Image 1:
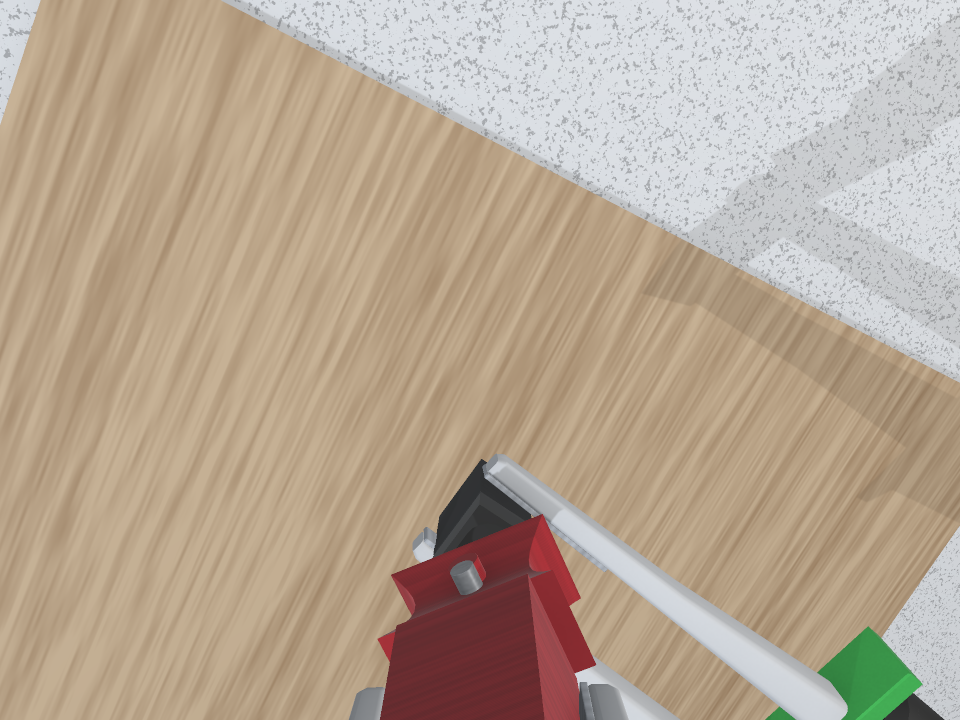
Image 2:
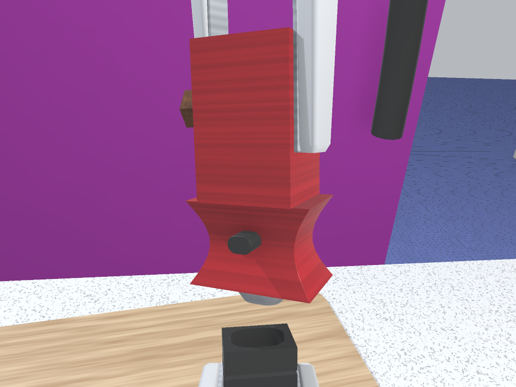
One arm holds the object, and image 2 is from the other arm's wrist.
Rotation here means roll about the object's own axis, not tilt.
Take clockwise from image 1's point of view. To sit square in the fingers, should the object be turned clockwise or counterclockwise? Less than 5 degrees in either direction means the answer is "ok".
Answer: Clockwise

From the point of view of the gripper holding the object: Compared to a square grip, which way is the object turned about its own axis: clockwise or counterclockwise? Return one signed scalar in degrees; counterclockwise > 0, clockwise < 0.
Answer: 22.8

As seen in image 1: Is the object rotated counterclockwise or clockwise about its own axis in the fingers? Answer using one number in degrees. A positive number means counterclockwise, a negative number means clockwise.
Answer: 22.8
